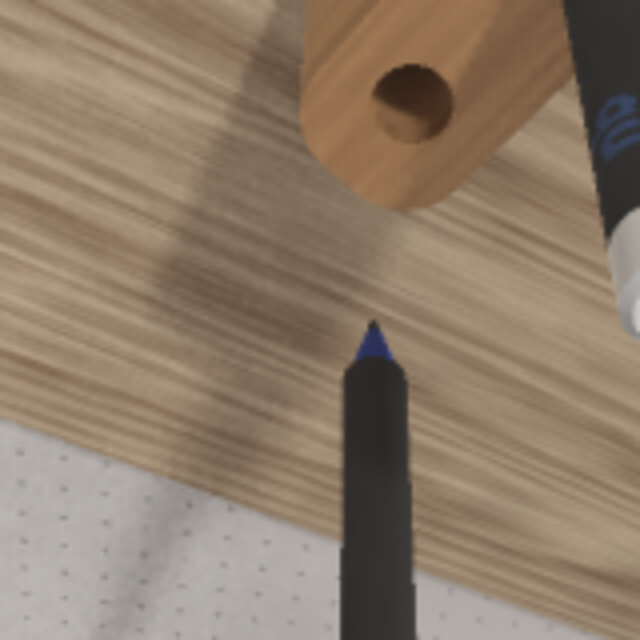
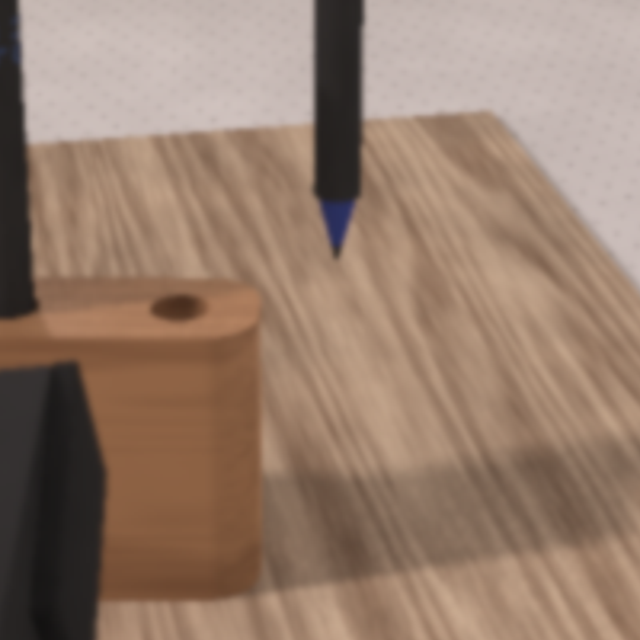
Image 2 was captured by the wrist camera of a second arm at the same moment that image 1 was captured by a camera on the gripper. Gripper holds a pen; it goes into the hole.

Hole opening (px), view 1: (412,104)
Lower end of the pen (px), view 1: (373,321)
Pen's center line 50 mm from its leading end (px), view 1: (378,598)
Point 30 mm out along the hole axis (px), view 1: (417,251)
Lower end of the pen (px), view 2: (336,259)
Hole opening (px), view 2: (180,308)
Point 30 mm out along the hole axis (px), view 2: (175,141)
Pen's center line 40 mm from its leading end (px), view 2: (338,42)
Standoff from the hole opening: 2 mm
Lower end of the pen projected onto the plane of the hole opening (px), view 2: (336,267)
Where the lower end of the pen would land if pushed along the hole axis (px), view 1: (373,314)
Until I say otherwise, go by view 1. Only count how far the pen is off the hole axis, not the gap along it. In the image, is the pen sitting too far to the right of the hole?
No
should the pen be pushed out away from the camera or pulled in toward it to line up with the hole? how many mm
pulled in toward the camera, 30 mm
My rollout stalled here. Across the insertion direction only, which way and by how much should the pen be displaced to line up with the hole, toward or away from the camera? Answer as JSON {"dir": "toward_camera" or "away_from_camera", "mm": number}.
{"dir": "toward_camera", "mm": 30}
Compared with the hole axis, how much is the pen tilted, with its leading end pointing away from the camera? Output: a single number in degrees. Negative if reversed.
-1
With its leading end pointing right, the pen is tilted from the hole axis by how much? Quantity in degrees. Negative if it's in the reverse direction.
-1
